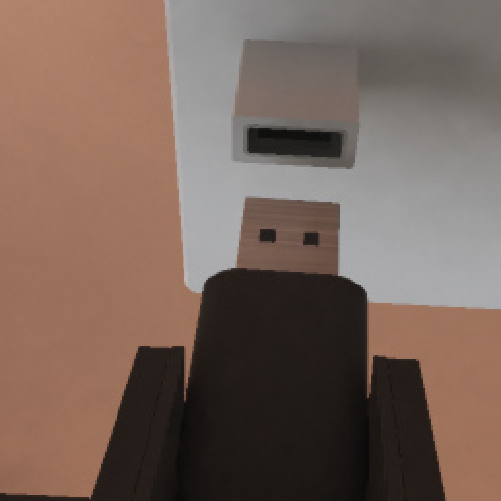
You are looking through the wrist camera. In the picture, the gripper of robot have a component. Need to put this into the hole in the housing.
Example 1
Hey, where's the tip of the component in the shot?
(291, 209)

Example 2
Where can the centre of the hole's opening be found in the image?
(294, 142)

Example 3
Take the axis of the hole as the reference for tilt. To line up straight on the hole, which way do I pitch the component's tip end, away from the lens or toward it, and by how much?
Away from the lens, 2.3°

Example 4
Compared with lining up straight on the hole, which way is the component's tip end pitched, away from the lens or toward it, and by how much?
Toward the lens, 2.3°

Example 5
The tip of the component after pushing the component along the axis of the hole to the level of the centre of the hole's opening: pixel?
(293, 170)

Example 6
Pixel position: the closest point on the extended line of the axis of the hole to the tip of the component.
(292, 181)

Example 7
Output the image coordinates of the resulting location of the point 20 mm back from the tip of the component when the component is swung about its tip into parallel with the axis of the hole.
(283, 356)

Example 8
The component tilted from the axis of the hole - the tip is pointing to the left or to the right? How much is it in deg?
0.9 degrees right

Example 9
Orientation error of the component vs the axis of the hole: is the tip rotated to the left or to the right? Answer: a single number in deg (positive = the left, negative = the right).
-0.9

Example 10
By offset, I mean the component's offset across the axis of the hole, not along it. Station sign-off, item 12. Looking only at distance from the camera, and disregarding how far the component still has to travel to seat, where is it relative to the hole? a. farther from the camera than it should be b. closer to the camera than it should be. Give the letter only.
a

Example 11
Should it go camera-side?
Yes.

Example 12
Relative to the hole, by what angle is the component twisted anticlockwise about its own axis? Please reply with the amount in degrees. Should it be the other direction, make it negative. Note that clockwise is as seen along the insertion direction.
0.0
